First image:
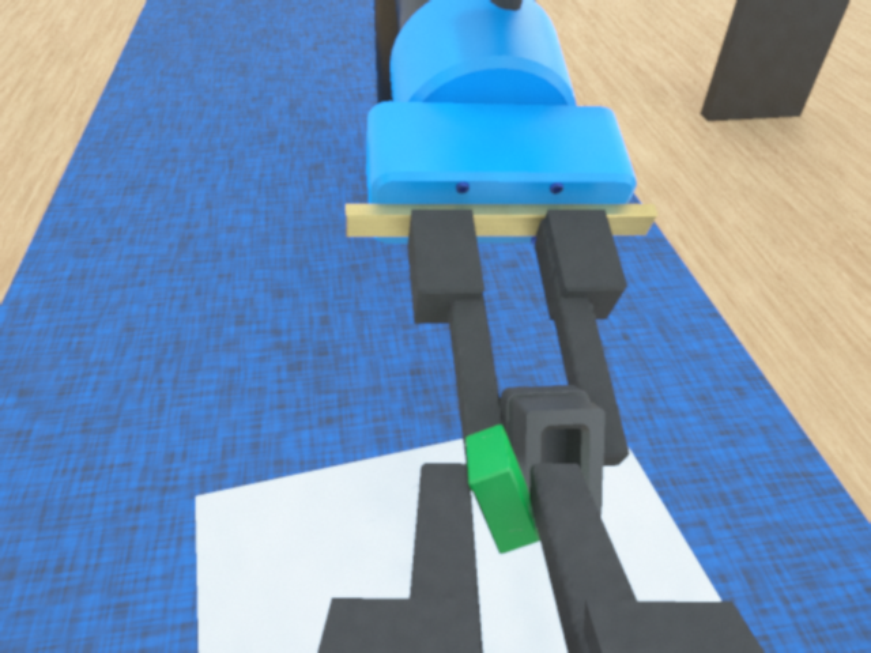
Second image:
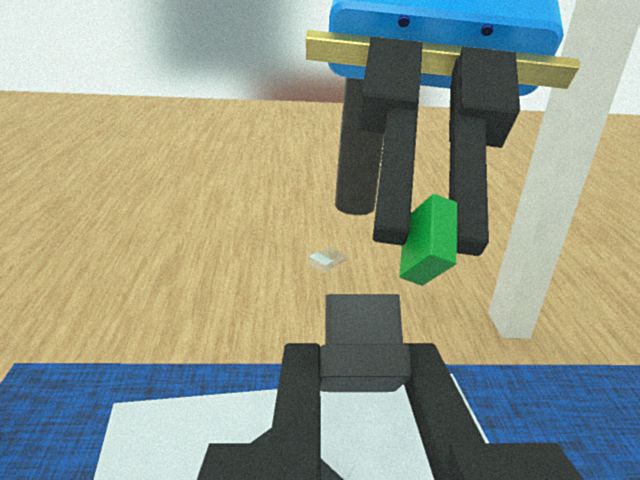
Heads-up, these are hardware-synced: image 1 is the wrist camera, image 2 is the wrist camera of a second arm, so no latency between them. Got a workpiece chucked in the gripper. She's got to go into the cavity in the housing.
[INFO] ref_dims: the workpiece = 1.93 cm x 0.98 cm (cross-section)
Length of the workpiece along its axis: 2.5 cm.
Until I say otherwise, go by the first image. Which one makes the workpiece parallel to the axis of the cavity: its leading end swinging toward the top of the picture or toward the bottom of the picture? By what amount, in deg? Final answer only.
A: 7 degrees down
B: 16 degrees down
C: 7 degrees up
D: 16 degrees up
A

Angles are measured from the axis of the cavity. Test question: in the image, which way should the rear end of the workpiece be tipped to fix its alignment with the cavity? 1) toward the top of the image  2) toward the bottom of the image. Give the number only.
1

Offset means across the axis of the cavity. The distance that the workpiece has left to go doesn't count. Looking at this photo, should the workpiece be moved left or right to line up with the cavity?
It should be moved right.

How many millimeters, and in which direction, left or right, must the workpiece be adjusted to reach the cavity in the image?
21.7 mm, right

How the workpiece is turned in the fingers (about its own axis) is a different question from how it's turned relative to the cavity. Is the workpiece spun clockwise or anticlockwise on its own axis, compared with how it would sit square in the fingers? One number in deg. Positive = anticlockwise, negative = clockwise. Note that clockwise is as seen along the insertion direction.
22

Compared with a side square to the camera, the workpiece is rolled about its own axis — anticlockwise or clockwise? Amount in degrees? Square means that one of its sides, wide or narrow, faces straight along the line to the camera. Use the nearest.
Anticlockwise, 12 degrees

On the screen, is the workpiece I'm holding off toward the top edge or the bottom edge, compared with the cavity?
top

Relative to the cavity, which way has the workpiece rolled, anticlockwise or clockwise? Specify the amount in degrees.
Anticlockwise, 22 degrees
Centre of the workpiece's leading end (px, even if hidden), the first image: x=496, y=462
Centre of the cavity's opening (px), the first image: x=565, y=466
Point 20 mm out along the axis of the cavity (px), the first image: x=592, y=493
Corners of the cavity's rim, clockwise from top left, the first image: x=547, y=431, x=584, y=429, x=582, y=499, x=546, y=502
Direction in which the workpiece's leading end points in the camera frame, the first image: [0.02, -0.25, 0.97]
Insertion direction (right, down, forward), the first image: [-0.14, -0.12, 0.98]
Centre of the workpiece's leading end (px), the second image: x=426, y=272
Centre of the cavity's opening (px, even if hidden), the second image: x=359, y=308
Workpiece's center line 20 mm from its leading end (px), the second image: x=428, y=221
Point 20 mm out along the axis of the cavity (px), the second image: x=357, y=252
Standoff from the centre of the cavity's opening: 10.6 mm
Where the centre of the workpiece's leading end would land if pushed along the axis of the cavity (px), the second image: x=429, y=303
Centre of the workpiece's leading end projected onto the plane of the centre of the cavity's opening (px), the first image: x=487, y=449
